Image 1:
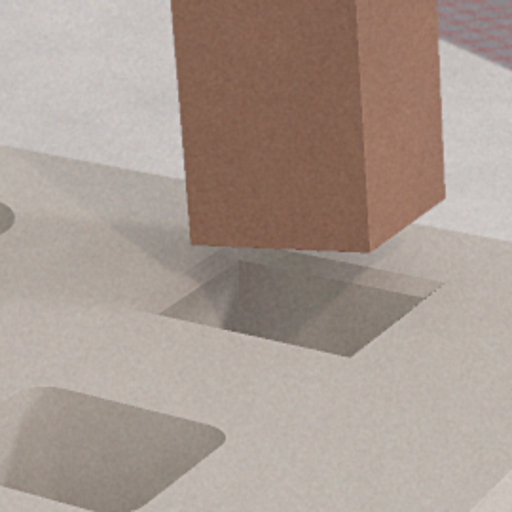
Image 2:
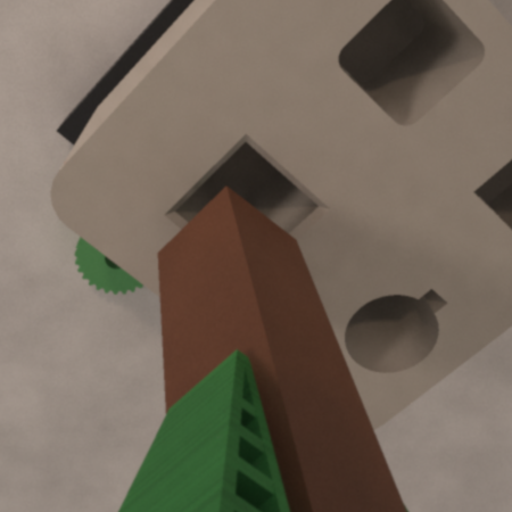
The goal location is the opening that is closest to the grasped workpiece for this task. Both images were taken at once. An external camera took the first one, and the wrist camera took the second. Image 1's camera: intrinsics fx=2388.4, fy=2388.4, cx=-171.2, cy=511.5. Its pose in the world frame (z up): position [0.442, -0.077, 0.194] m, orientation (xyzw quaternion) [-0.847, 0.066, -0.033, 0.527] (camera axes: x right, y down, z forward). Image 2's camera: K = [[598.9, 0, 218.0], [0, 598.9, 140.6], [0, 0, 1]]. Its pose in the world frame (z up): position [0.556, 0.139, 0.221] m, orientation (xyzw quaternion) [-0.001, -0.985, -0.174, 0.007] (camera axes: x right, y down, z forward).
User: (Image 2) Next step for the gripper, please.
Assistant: Swing the grasped workpiece's tail end 6° left and 7° to the near side, pivoting on its leading end. Shift the grasped workpiece 6 mm right and 5 mm to the near side. Then slide it straight in.
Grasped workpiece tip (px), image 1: (319,222)
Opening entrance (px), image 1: (289,295)
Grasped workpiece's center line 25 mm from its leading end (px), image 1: (307,38)
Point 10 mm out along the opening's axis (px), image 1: (294,224)
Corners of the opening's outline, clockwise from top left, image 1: (149,306), (241,246), (426,284), (342,349)
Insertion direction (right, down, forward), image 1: [0.01, 0.90, 0.44]
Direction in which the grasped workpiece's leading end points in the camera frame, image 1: [0.14, 0.92, 0.36]
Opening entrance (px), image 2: (247,212)
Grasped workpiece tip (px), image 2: (227,246)
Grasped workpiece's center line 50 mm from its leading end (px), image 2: (264,407)
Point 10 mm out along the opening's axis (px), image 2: (249,230)
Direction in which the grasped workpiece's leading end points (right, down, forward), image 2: [-0.12, -0.44, 0.89]
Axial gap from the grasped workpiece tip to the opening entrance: 8 mm
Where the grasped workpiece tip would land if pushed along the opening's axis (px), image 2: (226,230)
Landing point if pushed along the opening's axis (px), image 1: (314,278)
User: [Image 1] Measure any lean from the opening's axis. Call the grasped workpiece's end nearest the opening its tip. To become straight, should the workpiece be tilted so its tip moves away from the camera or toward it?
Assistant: It should be tilted so its tip moves away from the camera.
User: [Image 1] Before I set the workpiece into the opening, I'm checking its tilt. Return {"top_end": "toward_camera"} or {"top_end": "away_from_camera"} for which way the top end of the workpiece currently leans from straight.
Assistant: {"top_end": "away_from_camera"}
